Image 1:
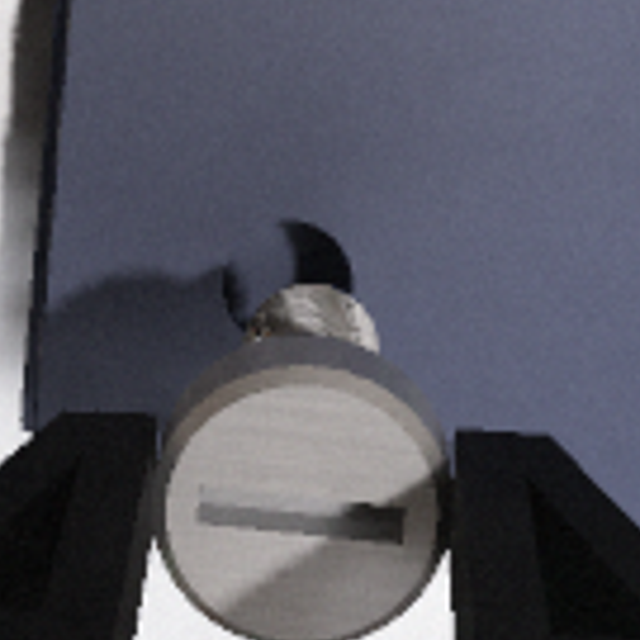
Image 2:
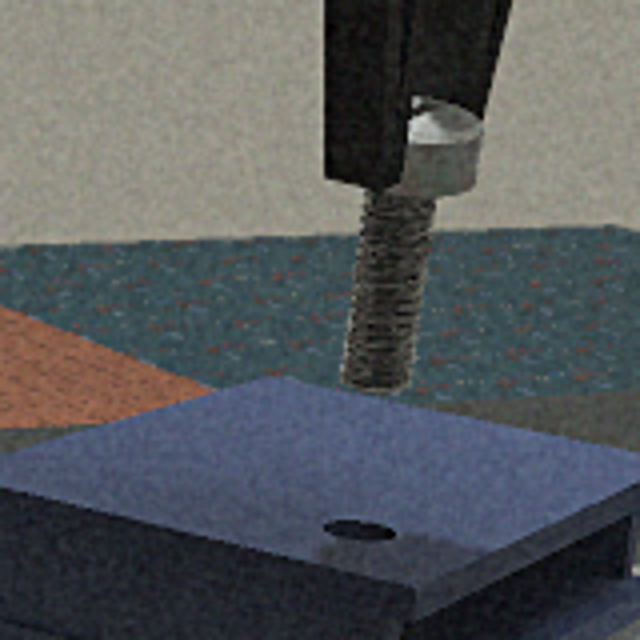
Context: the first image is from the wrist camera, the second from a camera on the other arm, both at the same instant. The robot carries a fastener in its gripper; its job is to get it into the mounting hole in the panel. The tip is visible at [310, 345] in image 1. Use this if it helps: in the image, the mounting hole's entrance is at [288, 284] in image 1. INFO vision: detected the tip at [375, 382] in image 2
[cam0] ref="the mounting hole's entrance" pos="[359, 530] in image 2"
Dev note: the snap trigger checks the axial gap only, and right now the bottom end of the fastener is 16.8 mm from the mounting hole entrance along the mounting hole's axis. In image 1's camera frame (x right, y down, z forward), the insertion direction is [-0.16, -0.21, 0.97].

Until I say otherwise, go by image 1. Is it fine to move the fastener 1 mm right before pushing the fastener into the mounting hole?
No. Swing the fastener's back end 8° right and 4° toward the top of the picture, pivoting on its tip. Then make that move, and slide it straight in.
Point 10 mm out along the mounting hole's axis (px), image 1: [306, 317]
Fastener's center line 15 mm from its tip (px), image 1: [306, 426]
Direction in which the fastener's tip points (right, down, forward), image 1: [-0.02, -0.29, 0.96]
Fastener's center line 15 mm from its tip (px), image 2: [393, 247]
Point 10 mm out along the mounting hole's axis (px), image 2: [369, 442]
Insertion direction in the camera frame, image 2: [-0.08, 0.90, 0.43]
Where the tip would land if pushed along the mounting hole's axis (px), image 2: [359, 532]
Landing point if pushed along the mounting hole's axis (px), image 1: [278, 288]
